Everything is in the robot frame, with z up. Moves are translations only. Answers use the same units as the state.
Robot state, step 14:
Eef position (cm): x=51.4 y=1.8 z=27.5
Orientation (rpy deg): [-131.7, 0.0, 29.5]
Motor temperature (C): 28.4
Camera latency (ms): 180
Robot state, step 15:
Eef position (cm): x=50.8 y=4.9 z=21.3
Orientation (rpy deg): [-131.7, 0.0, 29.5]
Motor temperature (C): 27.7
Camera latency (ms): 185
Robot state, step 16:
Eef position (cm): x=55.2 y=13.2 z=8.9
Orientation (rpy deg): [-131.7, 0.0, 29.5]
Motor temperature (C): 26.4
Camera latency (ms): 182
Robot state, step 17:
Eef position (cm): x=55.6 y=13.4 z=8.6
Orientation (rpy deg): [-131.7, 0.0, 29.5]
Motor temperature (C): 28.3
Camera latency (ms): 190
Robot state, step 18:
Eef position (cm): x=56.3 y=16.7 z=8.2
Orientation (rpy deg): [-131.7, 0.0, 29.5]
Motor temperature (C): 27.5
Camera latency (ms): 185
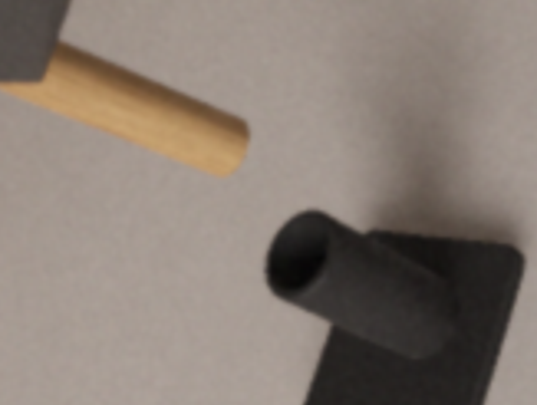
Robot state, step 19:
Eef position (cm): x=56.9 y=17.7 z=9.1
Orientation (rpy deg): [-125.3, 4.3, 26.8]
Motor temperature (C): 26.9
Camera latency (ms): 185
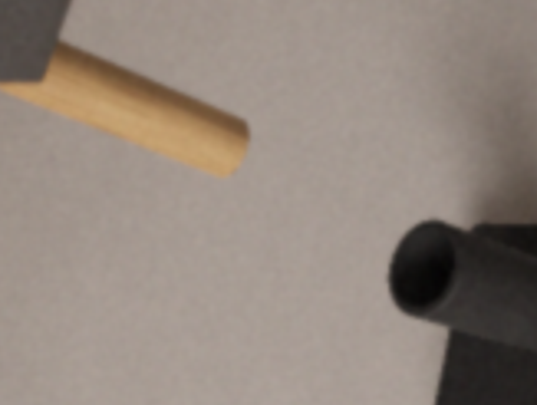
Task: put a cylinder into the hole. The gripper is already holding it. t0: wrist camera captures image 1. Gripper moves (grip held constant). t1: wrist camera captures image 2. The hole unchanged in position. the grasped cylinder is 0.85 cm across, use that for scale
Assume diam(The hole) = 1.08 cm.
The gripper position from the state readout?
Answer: x=56.9 y=17.7 z=9.1
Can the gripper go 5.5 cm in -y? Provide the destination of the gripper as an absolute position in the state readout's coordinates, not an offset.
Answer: x=56.9 y=12.2 z=9.1
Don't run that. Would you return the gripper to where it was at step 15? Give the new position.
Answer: x=50.8 y=4.9 z=21.3
